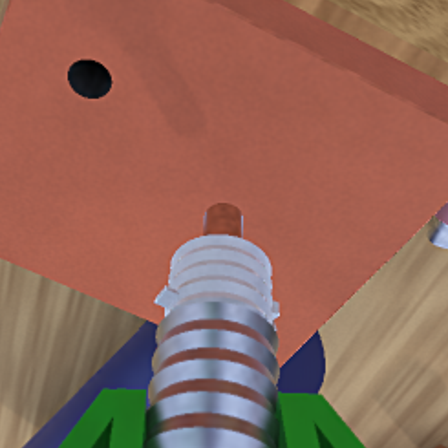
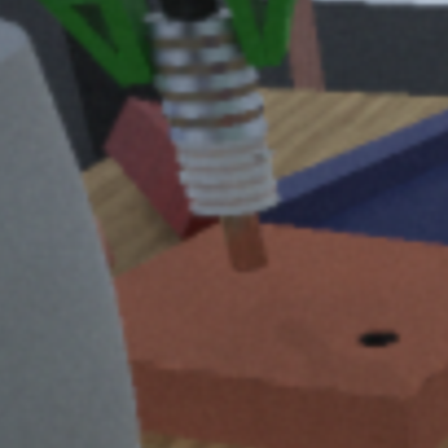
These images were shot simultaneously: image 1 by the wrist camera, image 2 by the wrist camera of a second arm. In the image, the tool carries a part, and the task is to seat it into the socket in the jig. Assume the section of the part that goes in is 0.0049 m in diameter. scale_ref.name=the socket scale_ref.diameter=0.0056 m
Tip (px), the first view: [223, 216]
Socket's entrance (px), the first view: [89, 79]
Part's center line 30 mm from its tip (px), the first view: [210, 446]
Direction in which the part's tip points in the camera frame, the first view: [0.09, -0.60, 0.79]
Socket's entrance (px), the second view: [378, 338]
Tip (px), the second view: [250, 266]
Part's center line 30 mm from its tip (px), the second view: [198, 43]
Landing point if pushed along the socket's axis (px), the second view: [257, 302]
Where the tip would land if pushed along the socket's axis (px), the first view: [227, 189]
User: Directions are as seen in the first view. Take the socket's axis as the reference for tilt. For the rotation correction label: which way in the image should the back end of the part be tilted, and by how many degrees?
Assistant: Left, 2.9°
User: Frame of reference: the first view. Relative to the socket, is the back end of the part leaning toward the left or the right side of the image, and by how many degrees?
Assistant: Toward the right side, 2.9 degrees
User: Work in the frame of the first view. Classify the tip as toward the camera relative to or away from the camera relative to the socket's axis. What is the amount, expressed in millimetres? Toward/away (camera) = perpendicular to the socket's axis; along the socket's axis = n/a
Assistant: Away, 10.9 mm
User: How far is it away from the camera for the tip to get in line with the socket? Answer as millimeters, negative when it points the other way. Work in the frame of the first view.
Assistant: -10.9
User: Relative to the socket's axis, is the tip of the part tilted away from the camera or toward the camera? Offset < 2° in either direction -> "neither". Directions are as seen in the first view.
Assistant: neither
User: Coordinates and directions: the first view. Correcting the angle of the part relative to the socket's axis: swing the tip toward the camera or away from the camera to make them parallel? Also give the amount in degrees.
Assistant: Away, 1.1°
